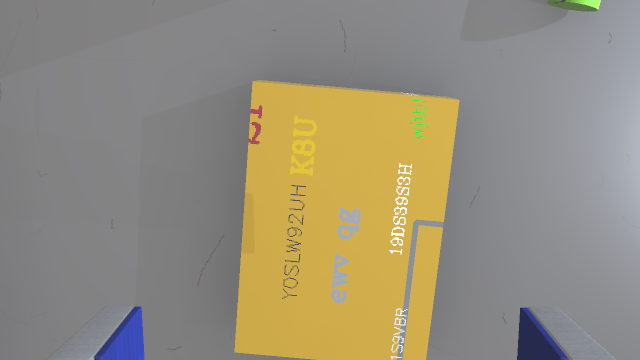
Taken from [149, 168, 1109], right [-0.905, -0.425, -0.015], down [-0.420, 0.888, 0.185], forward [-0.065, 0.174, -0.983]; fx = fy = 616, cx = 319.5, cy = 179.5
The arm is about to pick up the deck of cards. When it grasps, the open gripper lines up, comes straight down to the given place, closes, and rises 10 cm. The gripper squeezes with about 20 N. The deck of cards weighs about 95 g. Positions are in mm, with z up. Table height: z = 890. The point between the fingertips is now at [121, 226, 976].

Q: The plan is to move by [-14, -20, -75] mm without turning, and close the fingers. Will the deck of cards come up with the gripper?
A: No

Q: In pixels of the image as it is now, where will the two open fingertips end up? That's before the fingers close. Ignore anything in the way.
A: [267, 217] and [516, 217]

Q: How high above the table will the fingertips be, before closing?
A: 11 mm
